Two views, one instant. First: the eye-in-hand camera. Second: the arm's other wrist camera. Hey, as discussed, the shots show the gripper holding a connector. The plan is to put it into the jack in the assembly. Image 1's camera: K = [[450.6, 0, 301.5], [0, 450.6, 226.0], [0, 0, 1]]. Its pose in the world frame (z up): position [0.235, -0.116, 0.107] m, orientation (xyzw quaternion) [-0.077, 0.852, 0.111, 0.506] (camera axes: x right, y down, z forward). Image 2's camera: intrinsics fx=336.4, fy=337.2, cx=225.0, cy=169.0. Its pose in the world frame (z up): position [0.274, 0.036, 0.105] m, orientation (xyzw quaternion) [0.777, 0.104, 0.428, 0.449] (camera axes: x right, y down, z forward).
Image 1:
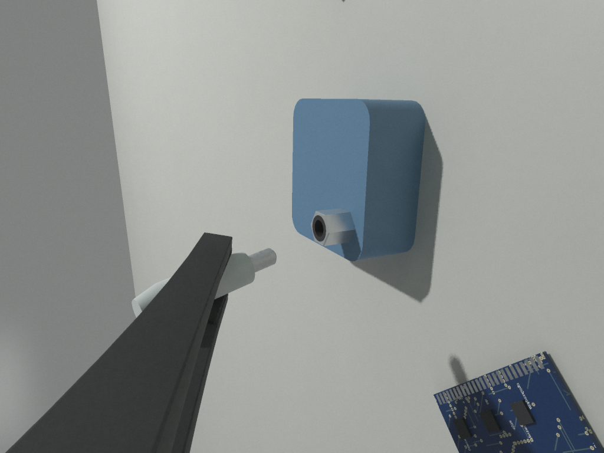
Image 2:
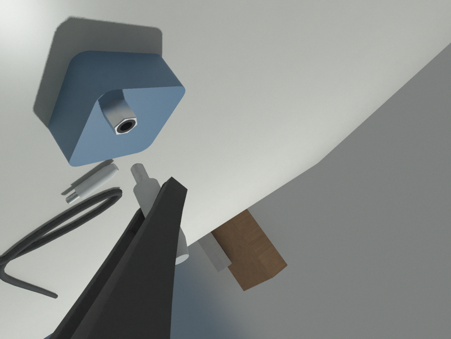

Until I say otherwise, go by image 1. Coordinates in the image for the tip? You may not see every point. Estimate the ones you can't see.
(272, 255)
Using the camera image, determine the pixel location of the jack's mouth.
(319, 228)
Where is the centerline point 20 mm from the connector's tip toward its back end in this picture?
(219, 277)
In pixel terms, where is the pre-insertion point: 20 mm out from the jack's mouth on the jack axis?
(268, 235)
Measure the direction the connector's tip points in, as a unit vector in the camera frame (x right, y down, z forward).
[0.74, -0.28, 0.62]
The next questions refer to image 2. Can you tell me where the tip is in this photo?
(136, 166)
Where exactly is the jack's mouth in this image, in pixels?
(126, 126)
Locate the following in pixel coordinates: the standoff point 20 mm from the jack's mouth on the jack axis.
(148, 160)
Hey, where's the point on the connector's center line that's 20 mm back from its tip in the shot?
(154, 204)
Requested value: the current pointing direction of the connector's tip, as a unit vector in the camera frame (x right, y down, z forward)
[-0.47, -0.74, 0.48]
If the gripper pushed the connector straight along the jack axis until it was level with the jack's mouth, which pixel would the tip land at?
(108, 124)
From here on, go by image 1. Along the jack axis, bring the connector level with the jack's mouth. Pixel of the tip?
(334, 245)
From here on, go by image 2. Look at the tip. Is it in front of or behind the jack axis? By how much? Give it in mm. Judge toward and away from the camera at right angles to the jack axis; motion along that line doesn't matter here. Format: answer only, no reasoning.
9 mm in front
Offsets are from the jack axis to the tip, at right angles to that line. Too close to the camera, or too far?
Too close.
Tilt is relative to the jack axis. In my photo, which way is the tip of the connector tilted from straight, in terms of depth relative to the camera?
Away from the camera
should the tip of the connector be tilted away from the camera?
no
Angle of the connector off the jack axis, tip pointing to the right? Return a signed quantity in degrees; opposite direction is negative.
5.9
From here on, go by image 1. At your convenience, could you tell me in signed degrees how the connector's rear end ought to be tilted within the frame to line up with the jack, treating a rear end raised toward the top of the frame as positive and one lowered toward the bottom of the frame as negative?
+11.4°
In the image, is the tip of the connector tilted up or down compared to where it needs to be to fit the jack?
up
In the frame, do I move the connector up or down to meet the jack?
up
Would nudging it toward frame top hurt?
No
